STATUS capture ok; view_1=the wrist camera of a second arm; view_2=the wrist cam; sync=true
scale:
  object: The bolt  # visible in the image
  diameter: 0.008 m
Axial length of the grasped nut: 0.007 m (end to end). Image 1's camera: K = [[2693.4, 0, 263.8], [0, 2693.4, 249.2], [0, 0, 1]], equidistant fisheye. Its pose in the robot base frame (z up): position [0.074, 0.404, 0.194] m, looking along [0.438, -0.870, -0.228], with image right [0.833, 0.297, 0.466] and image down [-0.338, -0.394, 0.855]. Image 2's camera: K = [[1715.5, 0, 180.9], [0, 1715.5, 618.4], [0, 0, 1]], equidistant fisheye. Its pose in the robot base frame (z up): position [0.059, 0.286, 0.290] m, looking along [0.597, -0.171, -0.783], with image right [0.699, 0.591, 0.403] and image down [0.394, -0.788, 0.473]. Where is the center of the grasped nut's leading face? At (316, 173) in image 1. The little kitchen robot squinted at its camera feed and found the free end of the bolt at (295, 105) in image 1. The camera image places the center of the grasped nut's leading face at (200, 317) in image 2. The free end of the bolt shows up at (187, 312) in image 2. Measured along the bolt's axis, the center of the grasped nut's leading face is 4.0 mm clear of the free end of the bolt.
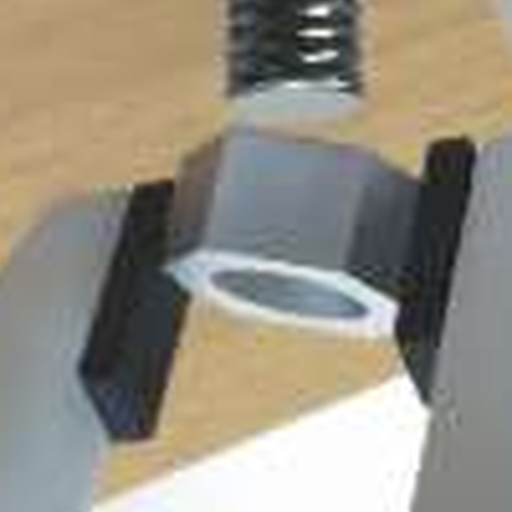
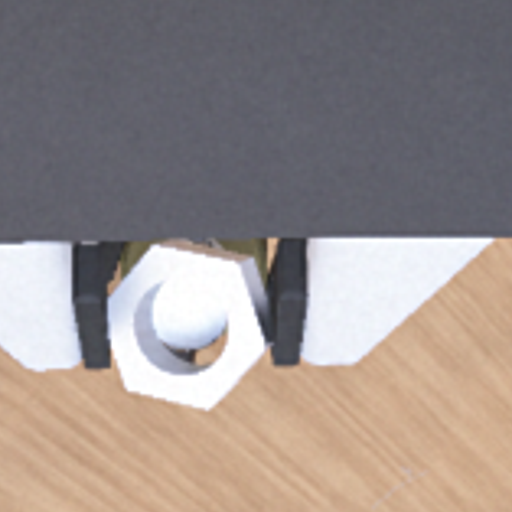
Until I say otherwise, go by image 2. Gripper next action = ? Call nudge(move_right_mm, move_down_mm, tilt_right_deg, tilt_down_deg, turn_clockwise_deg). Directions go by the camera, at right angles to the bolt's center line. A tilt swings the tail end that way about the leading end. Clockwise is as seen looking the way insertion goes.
nudge(-1.3, 0.6, 12, 7, 0)

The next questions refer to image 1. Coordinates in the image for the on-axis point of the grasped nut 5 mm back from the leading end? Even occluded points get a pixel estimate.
(296, 262)

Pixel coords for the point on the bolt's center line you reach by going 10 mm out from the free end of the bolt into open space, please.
(299, 288)

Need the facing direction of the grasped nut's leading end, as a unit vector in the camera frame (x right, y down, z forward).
[0.22, -0.94, 0.25]

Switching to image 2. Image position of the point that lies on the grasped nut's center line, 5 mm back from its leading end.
(186, 324)

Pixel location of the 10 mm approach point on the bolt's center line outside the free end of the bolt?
(182, 341)

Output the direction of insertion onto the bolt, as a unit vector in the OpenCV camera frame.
[0.04, -0.42, 0.90]

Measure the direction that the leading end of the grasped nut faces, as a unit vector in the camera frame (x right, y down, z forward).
[0.25, -0.30, 0.92]

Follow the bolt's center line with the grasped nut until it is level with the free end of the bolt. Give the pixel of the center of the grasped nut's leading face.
(201, 305)

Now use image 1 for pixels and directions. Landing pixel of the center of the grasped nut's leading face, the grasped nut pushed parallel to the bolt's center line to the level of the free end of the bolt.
(314, 100)

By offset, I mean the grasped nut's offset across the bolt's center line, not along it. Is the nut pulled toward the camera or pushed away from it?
pulled

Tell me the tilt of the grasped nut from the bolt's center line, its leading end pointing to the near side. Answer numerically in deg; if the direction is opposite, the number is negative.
-3

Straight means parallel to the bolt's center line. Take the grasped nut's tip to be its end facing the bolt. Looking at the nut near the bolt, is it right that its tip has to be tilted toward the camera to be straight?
Yes
